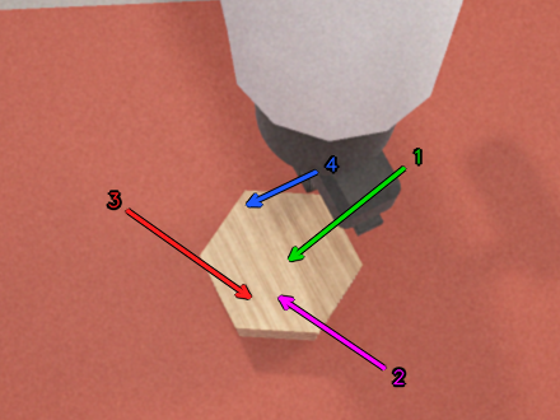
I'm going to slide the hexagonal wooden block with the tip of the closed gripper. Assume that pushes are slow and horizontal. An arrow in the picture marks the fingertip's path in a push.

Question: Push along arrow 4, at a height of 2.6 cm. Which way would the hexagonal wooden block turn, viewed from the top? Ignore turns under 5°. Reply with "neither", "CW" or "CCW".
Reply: CCW
